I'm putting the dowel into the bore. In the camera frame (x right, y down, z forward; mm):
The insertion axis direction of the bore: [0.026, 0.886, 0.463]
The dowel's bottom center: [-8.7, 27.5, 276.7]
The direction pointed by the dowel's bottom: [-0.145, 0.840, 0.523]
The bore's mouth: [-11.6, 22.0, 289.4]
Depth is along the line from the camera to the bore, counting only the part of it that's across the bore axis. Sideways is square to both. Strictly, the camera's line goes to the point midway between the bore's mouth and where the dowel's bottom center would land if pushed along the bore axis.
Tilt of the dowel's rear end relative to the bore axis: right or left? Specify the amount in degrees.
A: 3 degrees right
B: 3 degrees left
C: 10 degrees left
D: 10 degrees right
D
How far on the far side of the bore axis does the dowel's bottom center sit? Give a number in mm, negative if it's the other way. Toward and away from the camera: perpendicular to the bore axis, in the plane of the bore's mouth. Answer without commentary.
-13.9
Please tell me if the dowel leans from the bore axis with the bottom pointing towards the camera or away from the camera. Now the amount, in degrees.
5 degrees away
